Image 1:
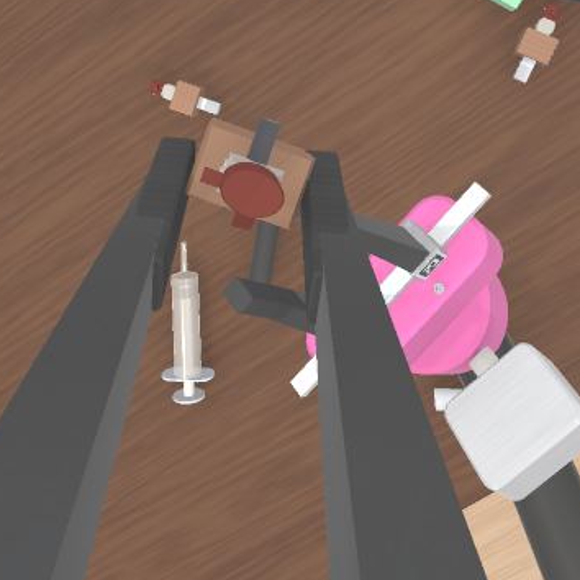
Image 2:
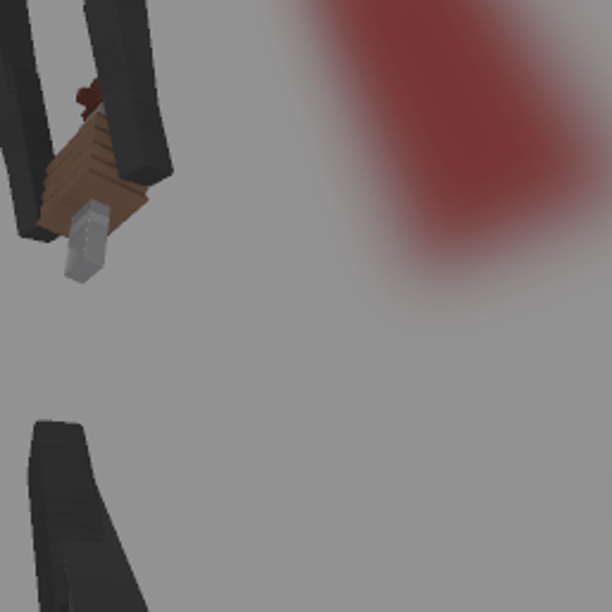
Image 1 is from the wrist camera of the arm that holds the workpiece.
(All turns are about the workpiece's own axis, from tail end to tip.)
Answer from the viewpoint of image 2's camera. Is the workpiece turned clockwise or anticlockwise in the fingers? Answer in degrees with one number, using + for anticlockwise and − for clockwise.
+14.2
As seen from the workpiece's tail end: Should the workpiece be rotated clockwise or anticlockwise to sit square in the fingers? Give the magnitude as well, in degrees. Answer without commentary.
Anticlockwise, 14.2°
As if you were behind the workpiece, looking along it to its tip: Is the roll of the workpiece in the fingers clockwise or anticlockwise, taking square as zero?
Clockwise
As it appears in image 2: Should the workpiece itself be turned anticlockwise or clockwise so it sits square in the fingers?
Clockwise
